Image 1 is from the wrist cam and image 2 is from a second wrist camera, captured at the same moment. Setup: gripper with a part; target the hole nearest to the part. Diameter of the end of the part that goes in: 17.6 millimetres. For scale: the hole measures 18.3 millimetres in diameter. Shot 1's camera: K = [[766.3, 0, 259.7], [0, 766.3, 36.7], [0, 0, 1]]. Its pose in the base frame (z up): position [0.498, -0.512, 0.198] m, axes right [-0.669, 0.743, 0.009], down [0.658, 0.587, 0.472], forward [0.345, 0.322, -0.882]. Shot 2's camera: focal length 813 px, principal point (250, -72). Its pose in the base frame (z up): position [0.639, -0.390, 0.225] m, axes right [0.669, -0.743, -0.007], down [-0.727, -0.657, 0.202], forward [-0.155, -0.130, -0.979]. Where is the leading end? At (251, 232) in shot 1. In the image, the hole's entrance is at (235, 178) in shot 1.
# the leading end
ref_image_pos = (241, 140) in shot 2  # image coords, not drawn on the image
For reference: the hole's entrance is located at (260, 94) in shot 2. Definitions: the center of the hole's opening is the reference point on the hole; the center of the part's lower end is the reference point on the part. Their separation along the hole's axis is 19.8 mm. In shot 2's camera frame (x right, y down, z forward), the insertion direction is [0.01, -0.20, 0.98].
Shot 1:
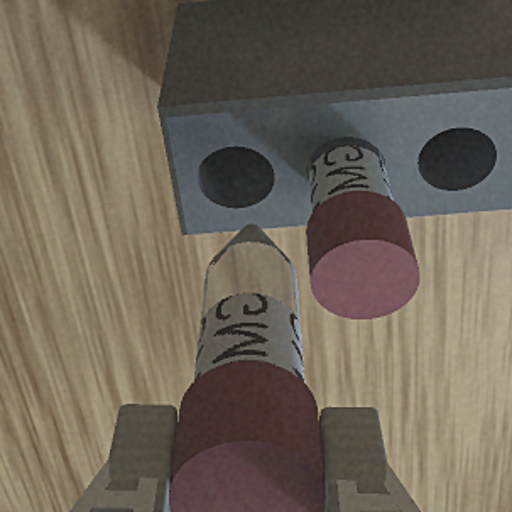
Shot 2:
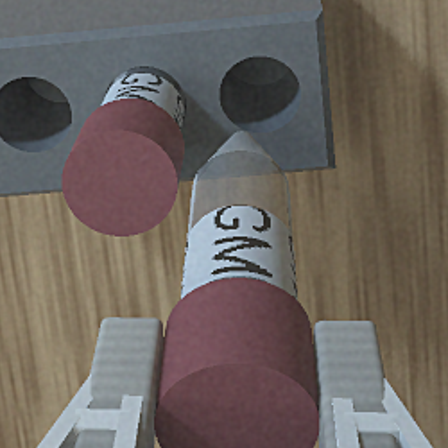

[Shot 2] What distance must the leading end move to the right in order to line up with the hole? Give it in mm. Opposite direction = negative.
+3.7

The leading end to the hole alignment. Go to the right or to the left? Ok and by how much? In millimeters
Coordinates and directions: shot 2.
right, 3.7 mm

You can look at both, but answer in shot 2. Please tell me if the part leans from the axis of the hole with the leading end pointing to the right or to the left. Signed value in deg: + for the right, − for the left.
-1

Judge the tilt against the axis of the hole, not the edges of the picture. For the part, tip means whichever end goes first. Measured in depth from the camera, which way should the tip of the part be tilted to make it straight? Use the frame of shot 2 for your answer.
Away from the camera

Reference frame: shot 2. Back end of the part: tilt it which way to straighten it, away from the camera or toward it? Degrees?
Toward the camera, 8°

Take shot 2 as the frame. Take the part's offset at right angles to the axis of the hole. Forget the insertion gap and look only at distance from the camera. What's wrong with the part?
Too far from the camera.

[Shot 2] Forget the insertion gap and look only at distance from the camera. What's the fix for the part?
Move it toward the camera.
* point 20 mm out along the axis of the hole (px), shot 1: (234, 238)
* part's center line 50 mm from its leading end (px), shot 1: (248, 426)
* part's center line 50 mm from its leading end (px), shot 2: (238, 347)
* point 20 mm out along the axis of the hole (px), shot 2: (260, 135)
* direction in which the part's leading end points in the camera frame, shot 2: [0.00, -0.34, 0.94]
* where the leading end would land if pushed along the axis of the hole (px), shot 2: (243, 100)
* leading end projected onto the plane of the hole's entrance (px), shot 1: (251, 173)
